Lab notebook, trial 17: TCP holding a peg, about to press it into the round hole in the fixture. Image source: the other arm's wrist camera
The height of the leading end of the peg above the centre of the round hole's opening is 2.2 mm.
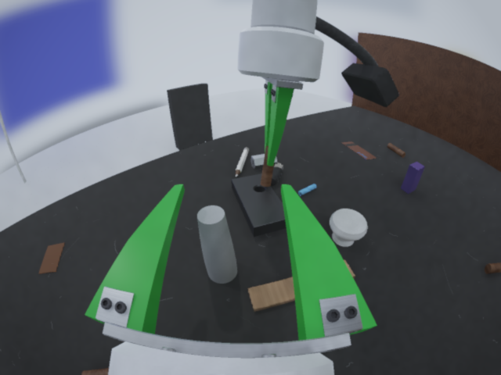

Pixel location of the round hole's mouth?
[259, 188]
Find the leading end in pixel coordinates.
[265, 184]
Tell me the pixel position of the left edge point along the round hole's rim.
[254, 188]
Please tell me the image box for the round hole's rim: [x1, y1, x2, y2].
[254, 185, 264, 191]
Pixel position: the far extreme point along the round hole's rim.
[259, 185]
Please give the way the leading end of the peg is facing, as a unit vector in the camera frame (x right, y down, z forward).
[-0.11, 0.90, 0.42]
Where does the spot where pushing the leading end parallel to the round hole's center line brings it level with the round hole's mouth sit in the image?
[265, 186]
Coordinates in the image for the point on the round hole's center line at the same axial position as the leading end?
[259, 186]
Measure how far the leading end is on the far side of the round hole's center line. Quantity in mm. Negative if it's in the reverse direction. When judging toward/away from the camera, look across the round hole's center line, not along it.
5
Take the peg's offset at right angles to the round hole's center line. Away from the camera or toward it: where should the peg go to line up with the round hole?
Toward it
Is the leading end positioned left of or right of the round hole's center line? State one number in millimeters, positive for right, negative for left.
7
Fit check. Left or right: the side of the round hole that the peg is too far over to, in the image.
Right
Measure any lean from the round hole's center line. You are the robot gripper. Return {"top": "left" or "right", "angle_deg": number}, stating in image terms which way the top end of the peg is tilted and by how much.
{"top": "right", "angle_deg": 7}
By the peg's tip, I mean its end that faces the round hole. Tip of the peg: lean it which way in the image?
Right
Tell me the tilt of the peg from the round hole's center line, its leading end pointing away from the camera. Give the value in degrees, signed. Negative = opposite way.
-11
